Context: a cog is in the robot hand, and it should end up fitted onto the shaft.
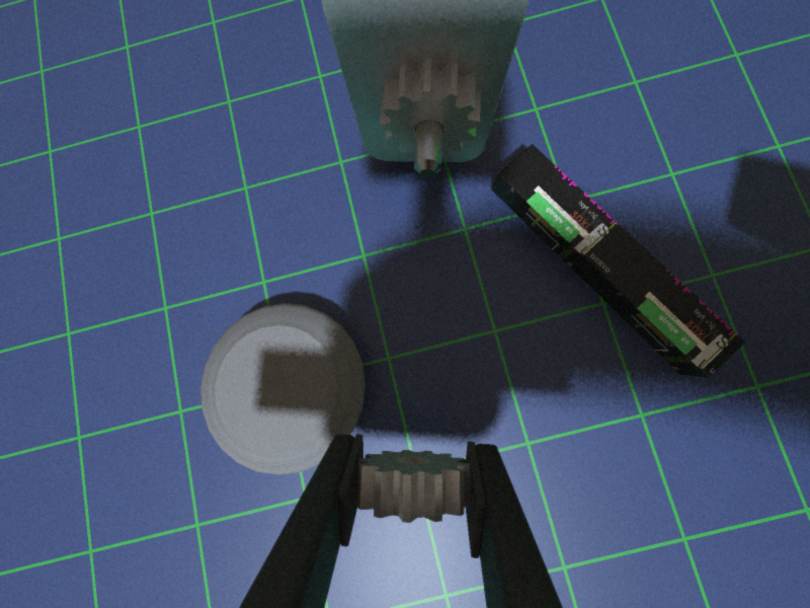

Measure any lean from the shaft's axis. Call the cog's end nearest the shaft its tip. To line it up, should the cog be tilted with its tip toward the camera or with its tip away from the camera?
Tilt it 7° with its tip toward the camera.
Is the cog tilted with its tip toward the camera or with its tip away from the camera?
It's tilted 7° with its tip away from the camera.
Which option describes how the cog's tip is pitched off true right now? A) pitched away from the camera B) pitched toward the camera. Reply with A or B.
A
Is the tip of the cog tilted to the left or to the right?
The tip is tilted to the left.
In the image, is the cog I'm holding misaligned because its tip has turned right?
No
